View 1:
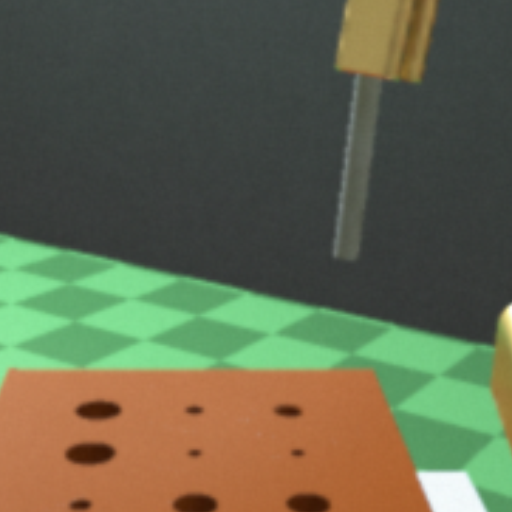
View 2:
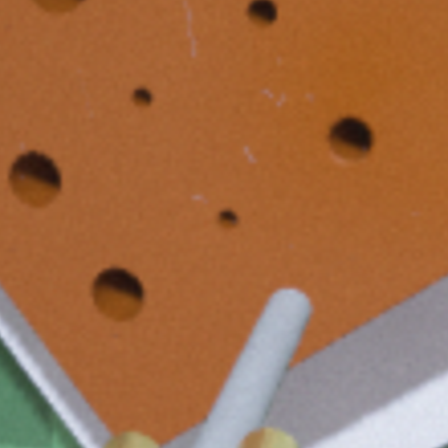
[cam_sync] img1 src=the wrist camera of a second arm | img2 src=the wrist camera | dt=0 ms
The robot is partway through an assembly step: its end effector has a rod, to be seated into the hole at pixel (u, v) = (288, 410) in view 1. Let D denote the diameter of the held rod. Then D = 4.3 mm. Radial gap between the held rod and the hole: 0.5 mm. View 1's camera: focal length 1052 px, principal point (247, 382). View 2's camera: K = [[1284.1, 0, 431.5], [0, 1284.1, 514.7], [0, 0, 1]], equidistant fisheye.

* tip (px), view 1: (345, 256)
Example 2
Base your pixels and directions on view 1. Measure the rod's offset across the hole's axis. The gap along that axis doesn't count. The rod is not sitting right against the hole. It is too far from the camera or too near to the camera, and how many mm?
Too near to the camera, by 3.9 mm.
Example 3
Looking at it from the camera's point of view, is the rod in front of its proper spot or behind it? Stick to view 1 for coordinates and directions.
front
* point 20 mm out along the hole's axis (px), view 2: (311, 180)
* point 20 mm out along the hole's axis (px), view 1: (293, 312)
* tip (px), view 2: (289, 309)
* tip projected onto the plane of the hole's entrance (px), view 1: (335, 421)
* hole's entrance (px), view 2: (349, 140)
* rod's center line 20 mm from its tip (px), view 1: (360, 142)
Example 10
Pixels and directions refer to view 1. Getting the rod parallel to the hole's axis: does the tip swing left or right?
right
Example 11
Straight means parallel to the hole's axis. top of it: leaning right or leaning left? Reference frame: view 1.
right
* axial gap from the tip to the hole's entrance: 32.4 mm
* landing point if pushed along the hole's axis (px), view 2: (354, 220)
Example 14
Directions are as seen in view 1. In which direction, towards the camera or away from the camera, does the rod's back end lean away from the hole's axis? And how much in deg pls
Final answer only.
2° away
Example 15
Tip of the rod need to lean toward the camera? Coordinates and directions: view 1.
No
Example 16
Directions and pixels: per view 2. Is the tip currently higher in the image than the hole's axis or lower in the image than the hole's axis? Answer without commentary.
lower
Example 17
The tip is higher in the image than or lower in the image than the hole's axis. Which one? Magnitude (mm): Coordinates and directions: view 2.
9.8 mm lower
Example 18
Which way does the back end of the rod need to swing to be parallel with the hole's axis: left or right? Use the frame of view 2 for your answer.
left
